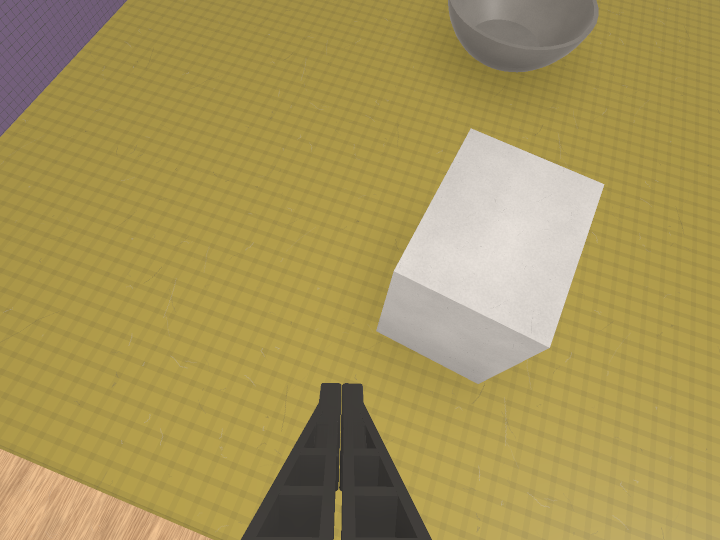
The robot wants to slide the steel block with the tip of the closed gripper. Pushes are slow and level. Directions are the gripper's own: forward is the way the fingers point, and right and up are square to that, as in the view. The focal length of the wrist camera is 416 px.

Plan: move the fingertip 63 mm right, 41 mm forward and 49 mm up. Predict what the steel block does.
It slides along with almost no turn.

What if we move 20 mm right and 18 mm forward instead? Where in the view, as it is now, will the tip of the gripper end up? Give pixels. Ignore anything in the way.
(387, 376)

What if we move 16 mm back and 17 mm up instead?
(341, 383)

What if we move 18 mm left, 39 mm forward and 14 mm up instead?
(307, 326)
